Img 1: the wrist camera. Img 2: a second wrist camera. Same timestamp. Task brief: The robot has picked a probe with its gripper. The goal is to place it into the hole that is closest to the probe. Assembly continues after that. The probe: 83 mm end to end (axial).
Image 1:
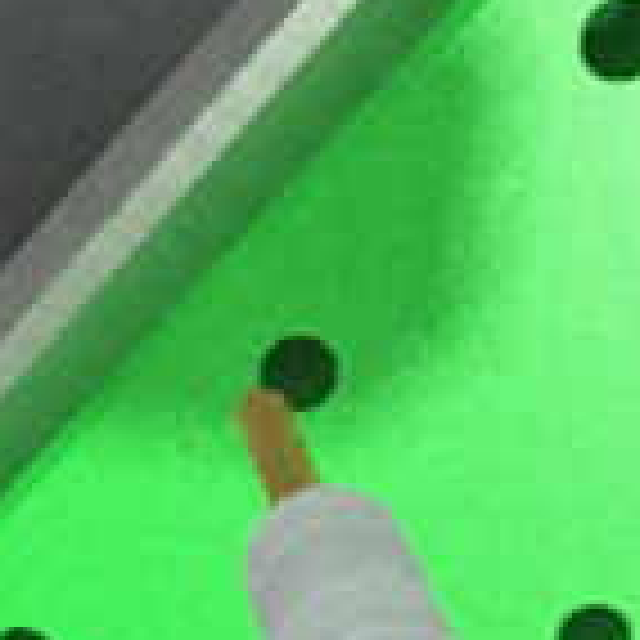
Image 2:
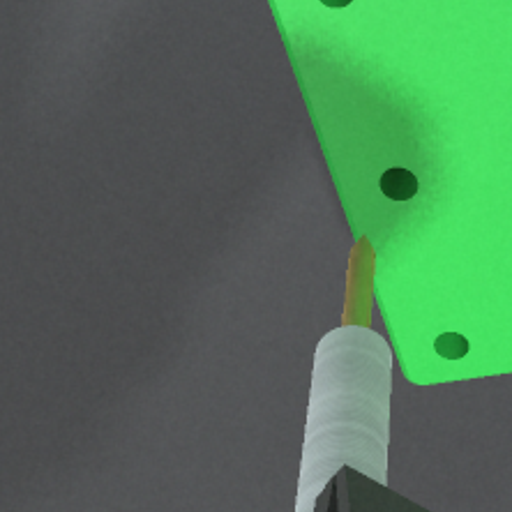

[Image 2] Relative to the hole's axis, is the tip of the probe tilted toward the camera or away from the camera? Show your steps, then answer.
If it were straight, the probe would be seen about 35° from end-on
It's seen about 29° from end-on
Its back end leans 35 - 29 = 6° toward the camera, so its tip points away from the camera
So: Away
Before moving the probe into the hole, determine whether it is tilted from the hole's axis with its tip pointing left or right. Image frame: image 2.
Left
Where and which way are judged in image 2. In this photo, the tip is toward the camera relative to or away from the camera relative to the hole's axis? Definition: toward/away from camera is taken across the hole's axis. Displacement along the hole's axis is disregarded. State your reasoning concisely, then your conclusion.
Image 2: tip at (364, 235), hole at (398, 184)
Image 1: tip at (252, 390), hole at (298, 374)
Let g be the gap along the axis, d the offset away from image 2's camera, and s the offset to the right in image 2
s ≈ -3.3 mm
In image 2 it looks 8.0 mm out along the axis: 0.54 g + 0.84 d + 0.01 s = 8.0
In image 1 it looks -3.1 mm across the axis (right is positive): -0.96 d + 0.27 s = -3.1
Solving: g = 11.3 mm, d = 2.3 mm
So: Away
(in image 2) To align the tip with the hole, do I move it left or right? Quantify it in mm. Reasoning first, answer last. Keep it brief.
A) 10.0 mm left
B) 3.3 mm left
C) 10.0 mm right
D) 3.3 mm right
Tip at (364, 235), hole at (398, 184)
Gap along the axis ≈ 11.3 mm
Pushed straight in, it lands at (374, 192)
Its miss has a component of 22.5 px left
Scale that way ≈ 6.86 px/mm
Offset = 22.5 / 6.86 = 3.3 mm
So: D
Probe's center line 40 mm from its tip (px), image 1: (351, 627)
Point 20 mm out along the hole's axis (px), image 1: (303, 464)
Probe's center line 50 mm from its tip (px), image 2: (345, 453)
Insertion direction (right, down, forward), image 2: [0.10, -0.67, 0.74]
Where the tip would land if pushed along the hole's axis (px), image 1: (252, 343)
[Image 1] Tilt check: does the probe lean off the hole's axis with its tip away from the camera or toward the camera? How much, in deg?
Toward, 2 degrees
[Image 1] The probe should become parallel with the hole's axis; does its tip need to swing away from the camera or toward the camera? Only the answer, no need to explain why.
Away
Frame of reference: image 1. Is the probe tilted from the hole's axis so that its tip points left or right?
Left
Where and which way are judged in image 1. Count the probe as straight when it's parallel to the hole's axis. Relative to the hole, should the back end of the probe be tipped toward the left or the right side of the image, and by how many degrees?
Toward the left side, 8 degrees
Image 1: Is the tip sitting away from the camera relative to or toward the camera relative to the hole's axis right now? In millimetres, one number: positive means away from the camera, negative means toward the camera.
-2.4
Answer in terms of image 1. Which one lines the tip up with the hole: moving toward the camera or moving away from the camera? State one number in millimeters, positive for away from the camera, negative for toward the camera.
2.4
